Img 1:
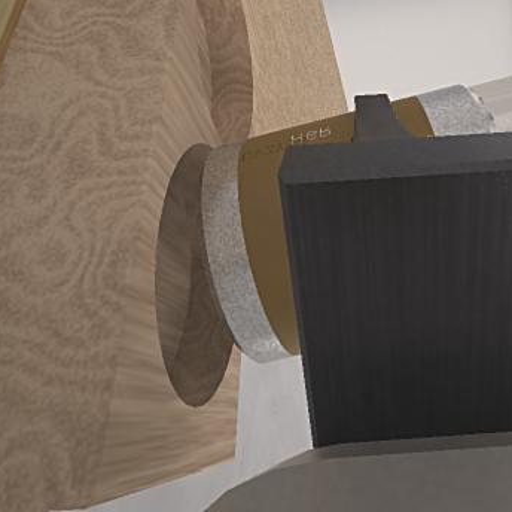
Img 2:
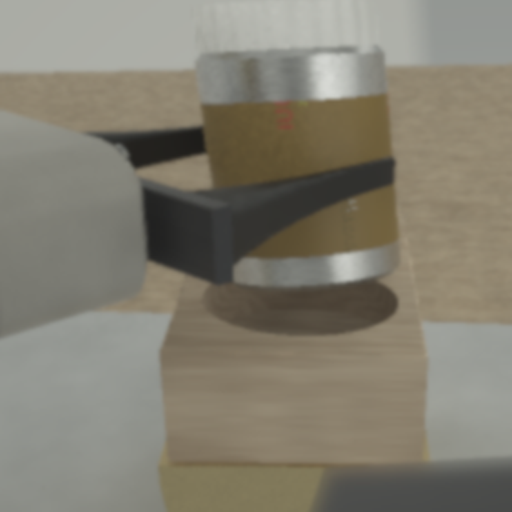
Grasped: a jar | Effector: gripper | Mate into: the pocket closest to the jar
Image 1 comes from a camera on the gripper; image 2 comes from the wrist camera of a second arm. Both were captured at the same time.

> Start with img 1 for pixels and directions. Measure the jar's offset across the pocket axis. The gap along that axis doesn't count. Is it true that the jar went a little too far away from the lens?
Yes

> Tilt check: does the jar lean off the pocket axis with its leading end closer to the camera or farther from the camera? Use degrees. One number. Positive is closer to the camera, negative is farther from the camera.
-3

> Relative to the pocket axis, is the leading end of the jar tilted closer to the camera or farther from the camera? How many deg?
Farther, 3°

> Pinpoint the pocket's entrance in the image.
(209, 267)

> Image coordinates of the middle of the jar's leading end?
(240, 251)

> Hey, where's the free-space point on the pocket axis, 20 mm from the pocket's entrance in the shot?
(291, 262)

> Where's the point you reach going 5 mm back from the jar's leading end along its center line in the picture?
(259, 246)

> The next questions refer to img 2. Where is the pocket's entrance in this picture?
(302, 298)

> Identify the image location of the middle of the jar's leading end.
(314, 274)

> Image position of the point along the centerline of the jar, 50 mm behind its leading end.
(296, 105)

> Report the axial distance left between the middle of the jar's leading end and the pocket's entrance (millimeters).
6.4 mm

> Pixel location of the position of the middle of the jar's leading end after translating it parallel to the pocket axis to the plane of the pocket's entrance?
(314, 293)

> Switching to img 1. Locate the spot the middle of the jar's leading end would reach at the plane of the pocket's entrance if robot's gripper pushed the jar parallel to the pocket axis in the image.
(215, 253)

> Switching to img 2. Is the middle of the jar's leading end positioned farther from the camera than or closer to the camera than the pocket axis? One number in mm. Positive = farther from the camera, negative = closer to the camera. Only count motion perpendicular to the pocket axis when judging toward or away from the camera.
4.5

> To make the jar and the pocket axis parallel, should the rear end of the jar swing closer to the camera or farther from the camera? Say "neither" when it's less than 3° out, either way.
Closer

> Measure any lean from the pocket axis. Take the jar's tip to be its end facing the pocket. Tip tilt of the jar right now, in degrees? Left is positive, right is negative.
-6°

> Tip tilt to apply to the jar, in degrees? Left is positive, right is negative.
+6°
